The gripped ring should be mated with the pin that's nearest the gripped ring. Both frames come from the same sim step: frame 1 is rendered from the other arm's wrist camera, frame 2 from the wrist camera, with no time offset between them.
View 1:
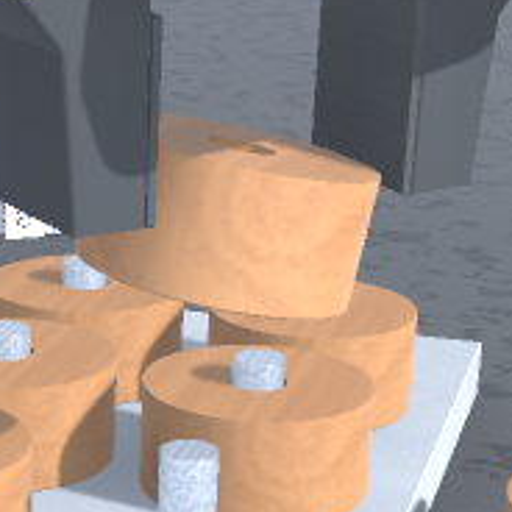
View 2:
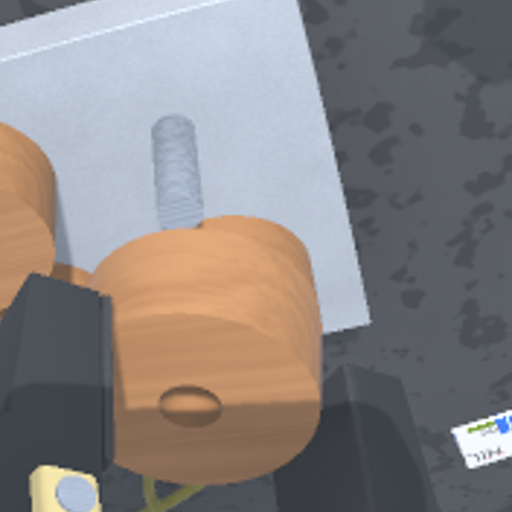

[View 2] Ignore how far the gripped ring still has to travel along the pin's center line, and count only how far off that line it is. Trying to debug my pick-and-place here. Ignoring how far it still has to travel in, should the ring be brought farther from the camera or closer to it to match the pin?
Farther
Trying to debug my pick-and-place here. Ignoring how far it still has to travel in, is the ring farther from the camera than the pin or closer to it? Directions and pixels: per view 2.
Closer
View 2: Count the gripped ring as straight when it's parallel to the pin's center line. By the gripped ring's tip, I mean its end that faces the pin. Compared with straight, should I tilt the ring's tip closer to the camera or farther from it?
Closer to the camera.
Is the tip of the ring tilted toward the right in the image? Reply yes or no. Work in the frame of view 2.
yes
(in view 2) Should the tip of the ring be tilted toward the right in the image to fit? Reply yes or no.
no
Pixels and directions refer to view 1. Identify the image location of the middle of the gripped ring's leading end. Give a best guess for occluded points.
(210, 277)
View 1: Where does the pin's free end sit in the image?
(189, 450)
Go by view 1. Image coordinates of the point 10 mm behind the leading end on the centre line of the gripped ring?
(227, 202)
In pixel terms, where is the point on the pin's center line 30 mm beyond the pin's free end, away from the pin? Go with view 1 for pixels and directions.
(198, 234)
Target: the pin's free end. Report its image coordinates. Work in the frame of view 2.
(180, 214)
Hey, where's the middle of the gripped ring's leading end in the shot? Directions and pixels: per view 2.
(200, 319)
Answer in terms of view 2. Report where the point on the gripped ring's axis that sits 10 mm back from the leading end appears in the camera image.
(194, 368)
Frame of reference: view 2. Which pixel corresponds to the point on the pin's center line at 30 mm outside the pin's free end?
(192, 358)
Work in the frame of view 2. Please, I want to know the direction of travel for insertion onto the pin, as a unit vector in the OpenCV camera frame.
[-0.01, -0.73, 0.69]
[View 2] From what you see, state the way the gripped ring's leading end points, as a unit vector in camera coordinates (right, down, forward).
[0.15, -0.64, 0.76]
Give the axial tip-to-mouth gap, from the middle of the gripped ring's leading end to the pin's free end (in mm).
25
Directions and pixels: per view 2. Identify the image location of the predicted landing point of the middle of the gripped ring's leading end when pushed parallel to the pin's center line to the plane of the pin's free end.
(189, 201)
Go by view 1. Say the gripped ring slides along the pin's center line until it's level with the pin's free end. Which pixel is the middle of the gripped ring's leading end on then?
(202, 458)
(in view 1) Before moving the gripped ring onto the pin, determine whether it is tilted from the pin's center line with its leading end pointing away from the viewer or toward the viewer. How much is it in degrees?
4° toward
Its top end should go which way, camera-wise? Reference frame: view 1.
Toward the camera.
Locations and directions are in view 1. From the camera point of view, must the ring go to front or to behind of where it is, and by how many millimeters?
To behind, 3 mm
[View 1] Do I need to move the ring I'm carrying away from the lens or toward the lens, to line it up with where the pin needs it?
I need to move it away from the lens.
